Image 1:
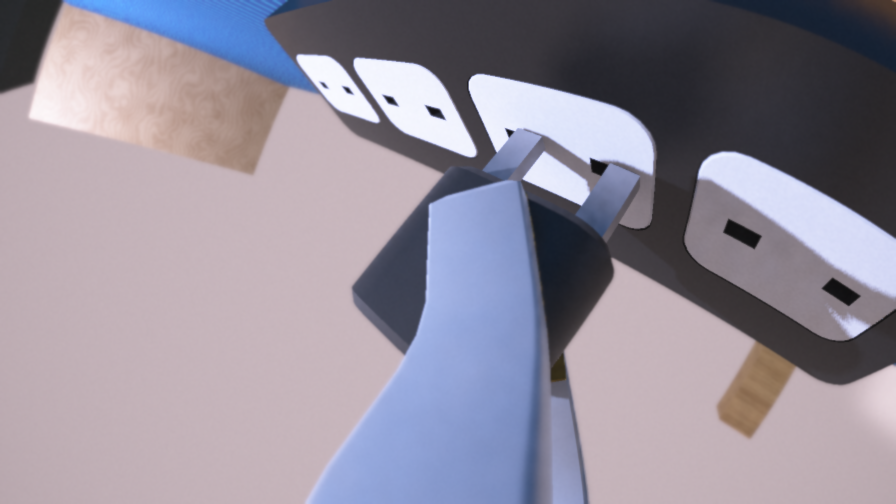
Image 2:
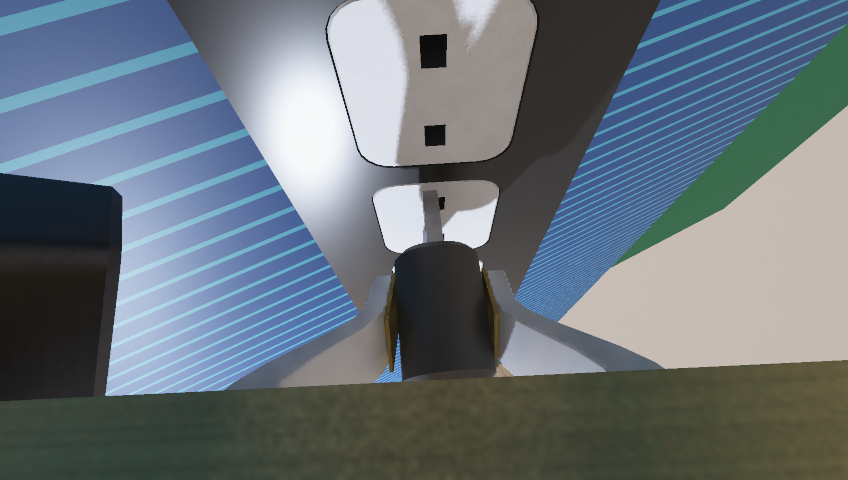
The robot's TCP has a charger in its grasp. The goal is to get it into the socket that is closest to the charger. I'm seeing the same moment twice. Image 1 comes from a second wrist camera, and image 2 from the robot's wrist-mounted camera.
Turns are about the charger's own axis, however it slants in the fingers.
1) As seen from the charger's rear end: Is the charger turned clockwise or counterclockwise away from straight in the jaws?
Clockwise
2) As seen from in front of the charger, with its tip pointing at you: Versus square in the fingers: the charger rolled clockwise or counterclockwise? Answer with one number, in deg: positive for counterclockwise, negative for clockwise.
+3
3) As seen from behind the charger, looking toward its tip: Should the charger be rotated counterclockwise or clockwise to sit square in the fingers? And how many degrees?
3 degrees counterclockwise
